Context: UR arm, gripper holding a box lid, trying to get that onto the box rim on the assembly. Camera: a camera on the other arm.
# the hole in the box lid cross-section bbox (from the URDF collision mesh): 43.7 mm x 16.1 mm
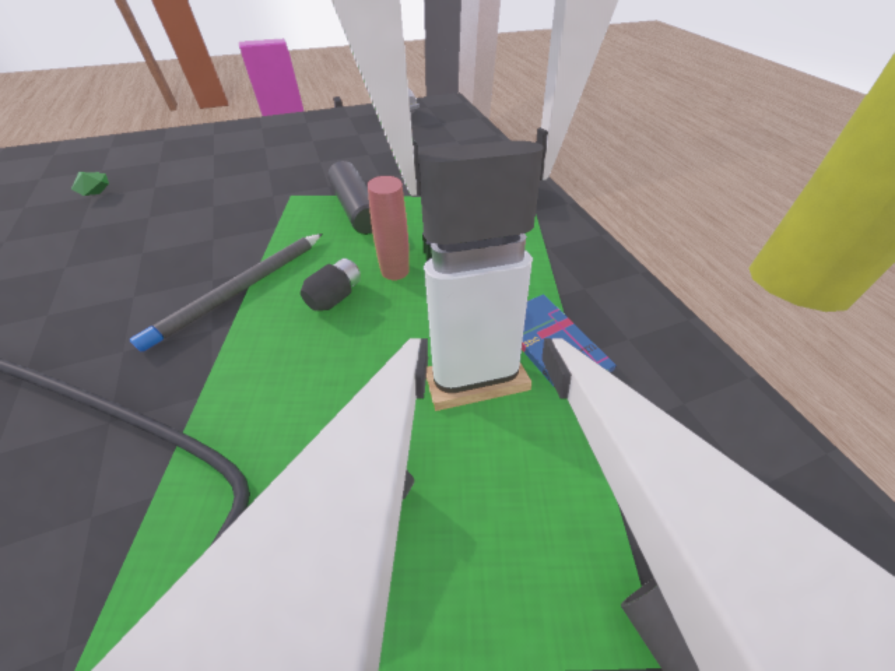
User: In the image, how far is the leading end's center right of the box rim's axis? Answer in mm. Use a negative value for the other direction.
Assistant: 0.0

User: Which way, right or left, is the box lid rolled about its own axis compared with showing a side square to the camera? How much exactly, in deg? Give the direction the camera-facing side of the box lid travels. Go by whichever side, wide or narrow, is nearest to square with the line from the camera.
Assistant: 18.5° right

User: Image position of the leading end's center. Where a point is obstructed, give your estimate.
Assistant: (479, 229)

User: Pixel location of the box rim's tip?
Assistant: (479, 240)

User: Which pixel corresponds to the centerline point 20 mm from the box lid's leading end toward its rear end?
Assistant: (480, 181)

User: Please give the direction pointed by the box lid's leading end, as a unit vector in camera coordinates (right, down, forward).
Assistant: [0.03, 0.77, 0.64]

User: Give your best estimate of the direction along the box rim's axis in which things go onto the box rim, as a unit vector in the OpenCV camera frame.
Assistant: [0.03, 0.77, 0.64]

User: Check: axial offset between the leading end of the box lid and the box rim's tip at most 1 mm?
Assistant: no

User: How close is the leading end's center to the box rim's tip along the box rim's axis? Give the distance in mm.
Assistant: 4.9 mm

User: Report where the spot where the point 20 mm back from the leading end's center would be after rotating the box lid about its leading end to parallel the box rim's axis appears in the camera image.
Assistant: (480, 181)

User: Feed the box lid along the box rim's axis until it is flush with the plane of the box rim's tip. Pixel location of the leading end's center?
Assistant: (479, 240)

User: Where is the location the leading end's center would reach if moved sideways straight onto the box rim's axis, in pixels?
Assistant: (479, 229)
